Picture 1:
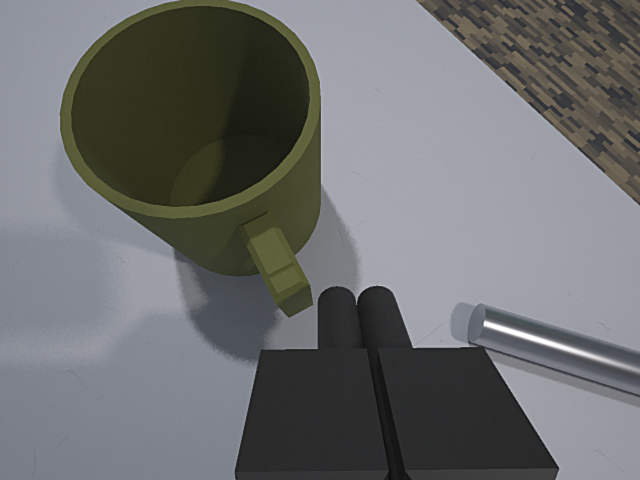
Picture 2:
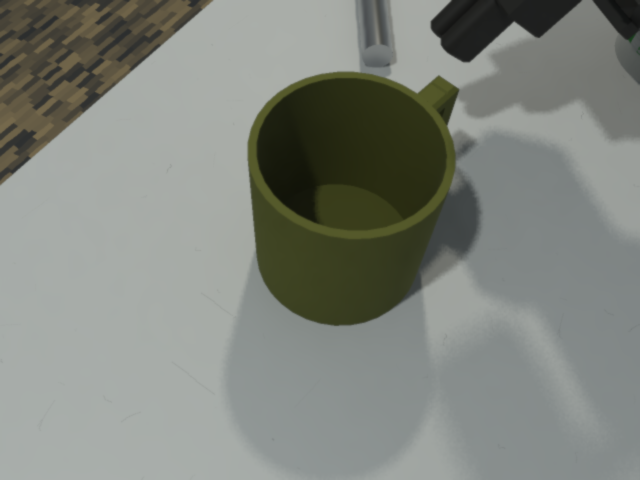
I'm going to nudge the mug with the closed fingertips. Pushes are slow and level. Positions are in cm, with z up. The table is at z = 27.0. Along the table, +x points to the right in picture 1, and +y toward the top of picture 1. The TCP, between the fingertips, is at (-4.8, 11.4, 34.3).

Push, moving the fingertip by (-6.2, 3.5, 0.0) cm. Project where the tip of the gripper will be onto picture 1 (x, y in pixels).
(156, 202)

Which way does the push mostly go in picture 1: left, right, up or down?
left

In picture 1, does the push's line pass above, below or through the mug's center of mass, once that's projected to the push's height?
Below it

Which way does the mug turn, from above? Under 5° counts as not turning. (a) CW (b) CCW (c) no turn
a
